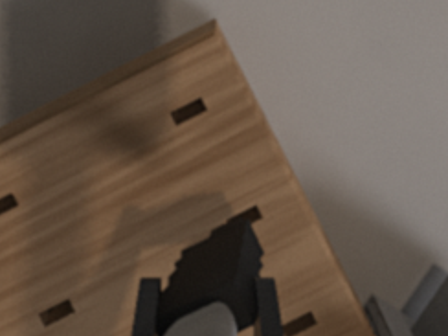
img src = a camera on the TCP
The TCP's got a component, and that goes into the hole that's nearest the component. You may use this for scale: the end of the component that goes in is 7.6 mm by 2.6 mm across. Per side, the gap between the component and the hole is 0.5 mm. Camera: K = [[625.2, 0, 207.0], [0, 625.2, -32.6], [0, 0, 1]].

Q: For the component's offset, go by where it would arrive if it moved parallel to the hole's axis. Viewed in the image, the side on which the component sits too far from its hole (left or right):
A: Left
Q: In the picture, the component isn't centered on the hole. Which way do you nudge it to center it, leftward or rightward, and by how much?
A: Rightward, 3.5 mm
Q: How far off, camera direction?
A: 3.6 mm too close to the camera.
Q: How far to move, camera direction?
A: 3.6 mm away from the camera.
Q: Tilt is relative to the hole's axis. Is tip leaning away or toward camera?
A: away
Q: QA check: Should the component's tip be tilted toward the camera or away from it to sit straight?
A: The tip should be tilted 9.9° toward the camera.
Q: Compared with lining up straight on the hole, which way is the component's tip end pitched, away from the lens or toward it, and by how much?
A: Away from the lens, 9.9°
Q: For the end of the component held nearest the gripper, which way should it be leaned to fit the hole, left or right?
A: right
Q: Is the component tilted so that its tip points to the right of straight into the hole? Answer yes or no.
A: yes
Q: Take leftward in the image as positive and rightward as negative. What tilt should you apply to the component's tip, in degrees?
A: 5.7°
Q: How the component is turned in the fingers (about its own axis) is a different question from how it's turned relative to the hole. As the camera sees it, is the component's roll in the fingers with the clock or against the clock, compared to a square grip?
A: against the clock
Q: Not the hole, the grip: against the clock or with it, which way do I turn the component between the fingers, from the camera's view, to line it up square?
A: with
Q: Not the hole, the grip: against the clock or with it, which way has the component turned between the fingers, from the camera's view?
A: against
